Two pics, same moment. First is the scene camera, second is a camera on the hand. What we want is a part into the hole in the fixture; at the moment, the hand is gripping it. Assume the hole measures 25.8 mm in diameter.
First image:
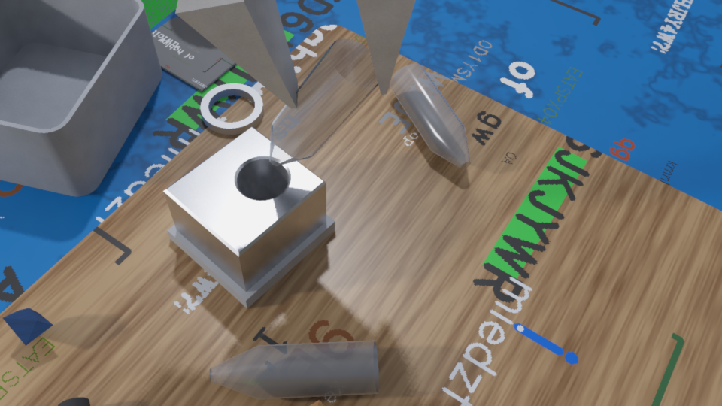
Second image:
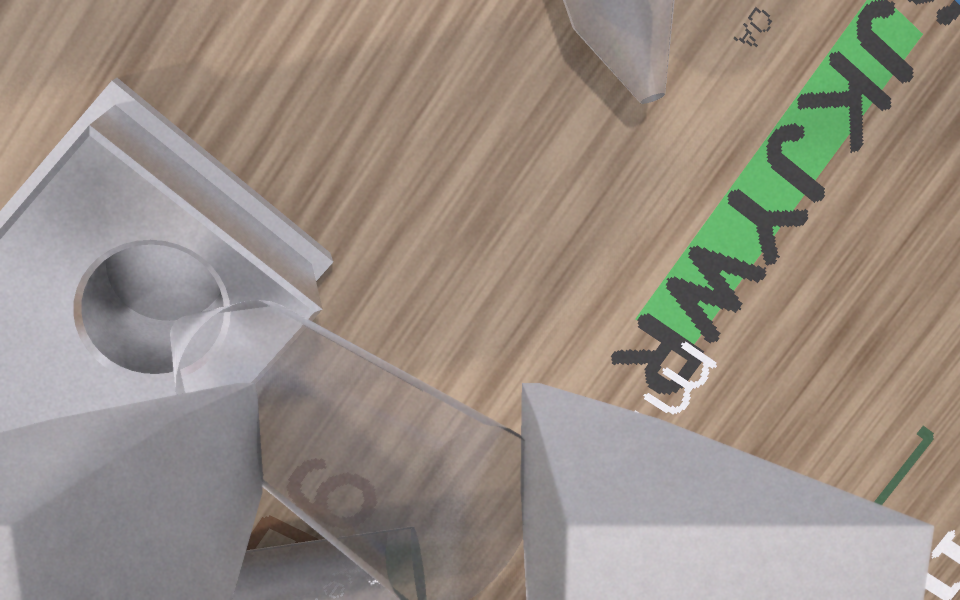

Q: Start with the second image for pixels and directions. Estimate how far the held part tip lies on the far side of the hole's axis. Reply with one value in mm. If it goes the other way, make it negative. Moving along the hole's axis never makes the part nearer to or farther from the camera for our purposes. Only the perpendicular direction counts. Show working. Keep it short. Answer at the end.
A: The second image: tip at (186, 331), hole at (153, 312)
The first image: tip at (275, 160), hole at (262, 177)
Let g be the gap along the axis, d the offset away from the second image's camera, and s the offset to the right in the second image
s ≈ 6.4 mm
In the second image it looks 1.8 mm out along the axis: 0.32 g + 0.95 d - 0.05 s = 1.8
In the first image it looks 7.6 mm out along the axis: 0.61 g - 0.71 d - 0.35 s = 7.6
Solving: g = 13.5 mm, d = -2.3 mm
Answer: -2.3
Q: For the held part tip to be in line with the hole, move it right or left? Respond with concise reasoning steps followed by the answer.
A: Tip at (186, 331), hole at (153, 312)
Gap along the axis ≈ 13.5 mm
Pushed straight in, it lands at (190, 309)
Its miss has a component of 35.6 px right
Scale that way ≈ 5.53 px/mm
Offset = 35.6 / 5.53 = 6.4 mm
Answer: Left
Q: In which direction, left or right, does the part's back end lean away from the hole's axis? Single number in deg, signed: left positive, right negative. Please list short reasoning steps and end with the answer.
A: Tip at (186, 331)
50 mm back along its center line: (345, 438)
If it were straight, that would be at (162, 457)
The difference has a component of 176.9 px right
At about 7.52 px/mm, that's 176.9 / 7.52 = 23.5 mm
Its back end leans asin(23.5 / 50) = 28° that way, so its tip points left
Answer: -28
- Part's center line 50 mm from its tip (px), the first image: (325, 101)
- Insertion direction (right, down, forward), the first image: [-0.05, 0.57, 0.82]
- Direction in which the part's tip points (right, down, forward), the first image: [-0.52, 0.46, 0.72]
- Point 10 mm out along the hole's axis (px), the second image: (148, 329)
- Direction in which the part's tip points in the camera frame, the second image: [-0.66, -0.28, 0.70]
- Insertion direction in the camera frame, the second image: [-0.22, -0.29, 0.93]
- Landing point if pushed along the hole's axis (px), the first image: (276, 177)
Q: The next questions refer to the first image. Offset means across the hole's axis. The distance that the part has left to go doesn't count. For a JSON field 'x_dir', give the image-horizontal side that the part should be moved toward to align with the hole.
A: left
